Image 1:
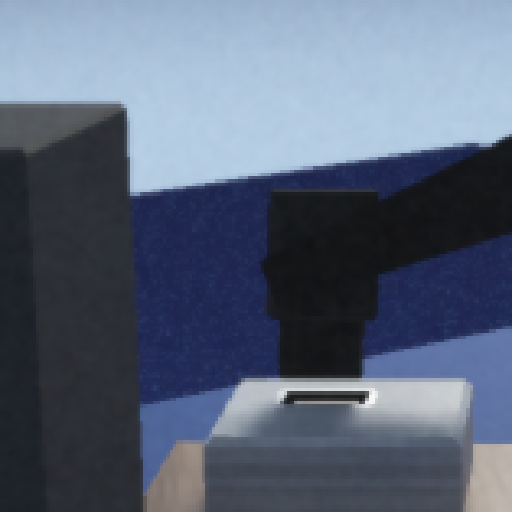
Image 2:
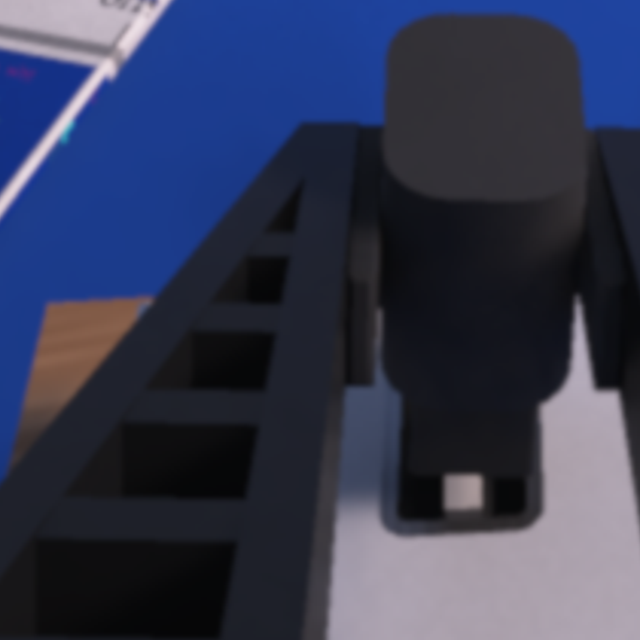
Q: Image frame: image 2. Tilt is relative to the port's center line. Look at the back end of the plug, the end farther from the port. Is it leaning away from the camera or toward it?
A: Toward it

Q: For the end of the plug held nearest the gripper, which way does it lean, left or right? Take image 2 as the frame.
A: right

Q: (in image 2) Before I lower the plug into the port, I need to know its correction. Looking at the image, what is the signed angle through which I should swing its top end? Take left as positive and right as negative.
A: 7.2°

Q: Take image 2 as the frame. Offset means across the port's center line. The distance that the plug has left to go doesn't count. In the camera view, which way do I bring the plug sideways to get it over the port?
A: To the left
